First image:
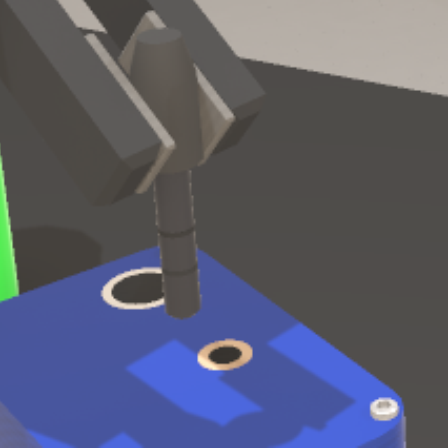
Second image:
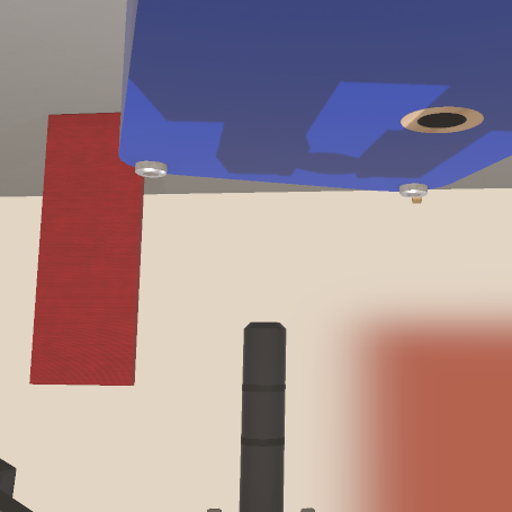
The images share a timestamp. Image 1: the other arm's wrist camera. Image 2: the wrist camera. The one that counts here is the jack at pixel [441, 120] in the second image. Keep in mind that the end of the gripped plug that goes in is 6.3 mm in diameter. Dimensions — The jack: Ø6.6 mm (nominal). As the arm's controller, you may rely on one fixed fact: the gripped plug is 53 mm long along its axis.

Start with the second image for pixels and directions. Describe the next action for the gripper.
Move the gripped plug 24.9 mm right and 13.7 mm closer to the camera. Then slide it straight in.
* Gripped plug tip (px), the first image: [183, 312]
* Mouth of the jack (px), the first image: [225, 355]
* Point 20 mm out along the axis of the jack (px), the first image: [217, 265]
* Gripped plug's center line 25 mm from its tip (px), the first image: [172, 185]
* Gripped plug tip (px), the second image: [265, 322]
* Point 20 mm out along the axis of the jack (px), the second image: [444, 268]
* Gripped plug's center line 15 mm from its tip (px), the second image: [263, 425]
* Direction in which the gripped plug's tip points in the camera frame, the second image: [0.01, -0.99, 0.16]
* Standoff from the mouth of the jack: 26.6 mm
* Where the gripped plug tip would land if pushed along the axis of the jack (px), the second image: [268, 149]
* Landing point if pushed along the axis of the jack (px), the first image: [195, 440]
